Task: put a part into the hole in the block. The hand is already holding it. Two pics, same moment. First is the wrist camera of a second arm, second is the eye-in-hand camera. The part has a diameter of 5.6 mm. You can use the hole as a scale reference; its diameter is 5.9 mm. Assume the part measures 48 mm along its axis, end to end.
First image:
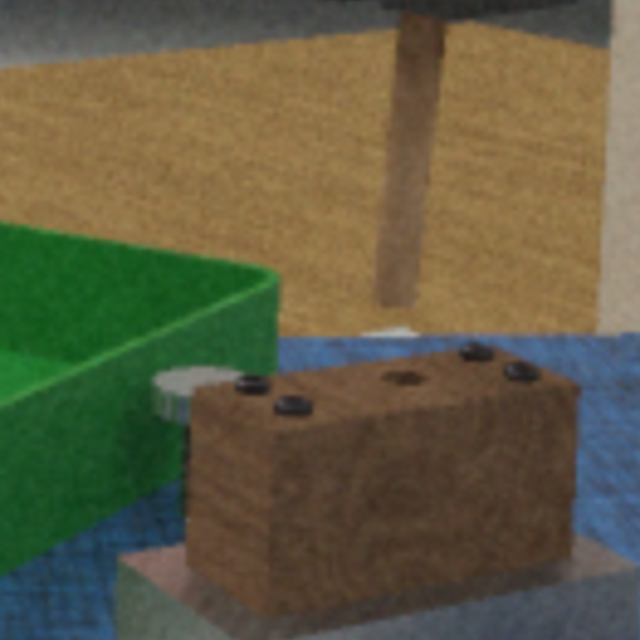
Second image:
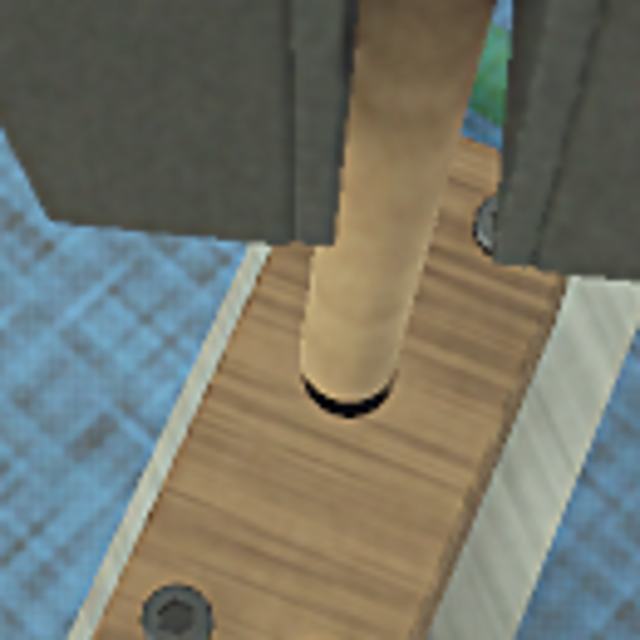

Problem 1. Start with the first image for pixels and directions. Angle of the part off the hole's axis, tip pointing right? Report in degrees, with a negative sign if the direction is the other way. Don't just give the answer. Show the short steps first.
Tip at (392, 301)
30 mm back along its center line: (419, 54)
If it were straight, that would be at (402, 51)
The difference has a component of 16.8 px right
At about 8.5 px/mm, that's 16.8 / 8.5 = 2.0 mm
Its upper end leans asin(2.0 / 30) = 4° that way, so its tip points left
Answer: -4
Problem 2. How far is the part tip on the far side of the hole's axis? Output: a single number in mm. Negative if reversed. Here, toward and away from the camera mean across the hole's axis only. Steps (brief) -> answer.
The first image: tip at (392, 301), hole at (404, 378)
The second image: tip at (347, 356), hole at (349, 374)
Let g be the gap along the axis, d the offset away from the first image's camera, and s the offset to the right in the first image
s ≈ -1.9 mm
In the first image it looks 8.8 mm out along the axis: 0.96 g + 0.29 d = 8.8
In the second image it looks 1.0 mm out along the axis: 0.38 g + 0.75 d + 0.55 s = 1.0
Solving: g = 9.9 mm, d = -2.3 mm
Answer: -2.3
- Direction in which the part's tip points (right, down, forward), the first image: [-0.10, 0.99, 0.10]
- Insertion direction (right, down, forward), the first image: [-0.04, 1.00, 0.08]
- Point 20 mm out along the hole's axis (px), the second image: (358, 230)
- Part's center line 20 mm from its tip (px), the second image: (384, 184)
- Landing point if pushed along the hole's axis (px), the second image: (344, 417)
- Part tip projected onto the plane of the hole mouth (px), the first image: (388, 383)
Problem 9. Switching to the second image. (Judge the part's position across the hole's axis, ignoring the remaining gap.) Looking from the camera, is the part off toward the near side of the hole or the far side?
Near side
